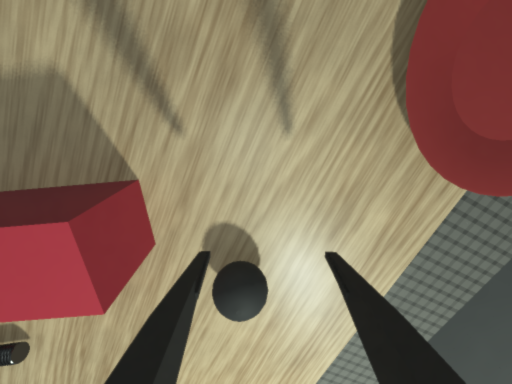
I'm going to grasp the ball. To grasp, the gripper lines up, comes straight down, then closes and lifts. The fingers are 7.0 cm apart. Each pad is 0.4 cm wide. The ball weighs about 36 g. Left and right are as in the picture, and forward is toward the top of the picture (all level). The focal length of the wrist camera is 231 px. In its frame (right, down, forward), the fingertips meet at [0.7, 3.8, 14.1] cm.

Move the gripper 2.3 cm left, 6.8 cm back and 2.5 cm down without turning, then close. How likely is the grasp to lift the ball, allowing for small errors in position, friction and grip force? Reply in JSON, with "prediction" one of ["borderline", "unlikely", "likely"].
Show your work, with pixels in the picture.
Open fingertips: [193, 307] and [279, 307]
Their height above the table: 4.1 cm
Way in: clear.
The fingers overlap it by 0.8 cm from their tips.
They meet a corner or a slope.
That's too steep for friction to hold.
Answer: {"prediction": "unlikely"}

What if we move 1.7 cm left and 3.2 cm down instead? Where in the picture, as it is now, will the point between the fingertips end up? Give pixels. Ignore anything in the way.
[242, 228]

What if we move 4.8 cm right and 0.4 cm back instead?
[345, 258]

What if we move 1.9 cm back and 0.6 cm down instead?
[266, 272]

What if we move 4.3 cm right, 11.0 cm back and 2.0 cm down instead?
[314, 349]
